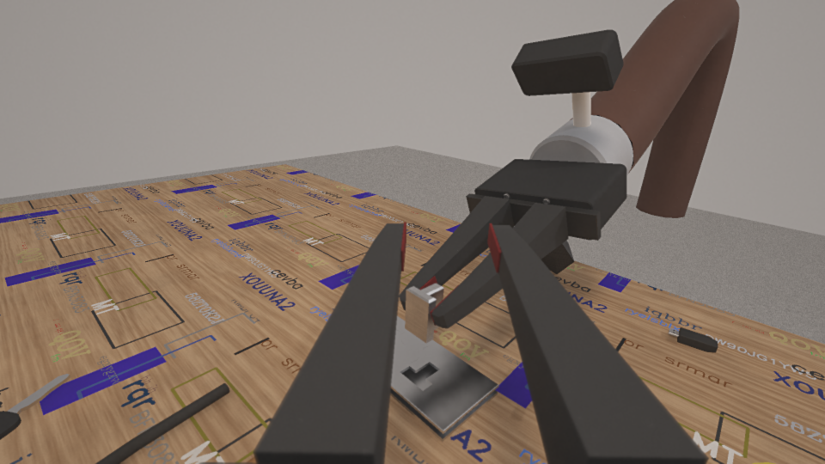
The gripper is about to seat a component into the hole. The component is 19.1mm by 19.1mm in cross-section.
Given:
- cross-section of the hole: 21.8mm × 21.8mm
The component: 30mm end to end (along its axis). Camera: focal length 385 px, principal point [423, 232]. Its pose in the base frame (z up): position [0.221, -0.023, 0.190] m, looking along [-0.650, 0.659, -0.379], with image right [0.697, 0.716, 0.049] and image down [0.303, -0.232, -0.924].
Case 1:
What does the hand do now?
It's lined up and straight, so guide it straight in.

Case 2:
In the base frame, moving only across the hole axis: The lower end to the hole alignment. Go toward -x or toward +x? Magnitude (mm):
0 mm

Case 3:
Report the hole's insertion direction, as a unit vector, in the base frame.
[0.00, 0.00, -1.00]

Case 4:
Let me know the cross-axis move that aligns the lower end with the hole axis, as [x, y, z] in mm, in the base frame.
[0.0, -0.5, 0.0]

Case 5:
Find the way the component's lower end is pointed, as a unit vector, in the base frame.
[0.00, 0.00, -1.00]
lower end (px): [426, 330]
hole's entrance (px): [423, 373]
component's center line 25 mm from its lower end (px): [428, 296]
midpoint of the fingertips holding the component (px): [420, 313]
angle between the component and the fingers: 73°
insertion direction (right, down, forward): [-0.05, 0.92, 0.38]
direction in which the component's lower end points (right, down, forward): [-0.05, 0.92, 0.38]
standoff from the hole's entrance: 33 mm
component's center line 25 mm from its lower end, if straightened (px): [428, 296]
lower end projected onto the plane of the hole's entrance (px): [423, 372]
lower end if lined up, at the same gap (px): [425, 331]
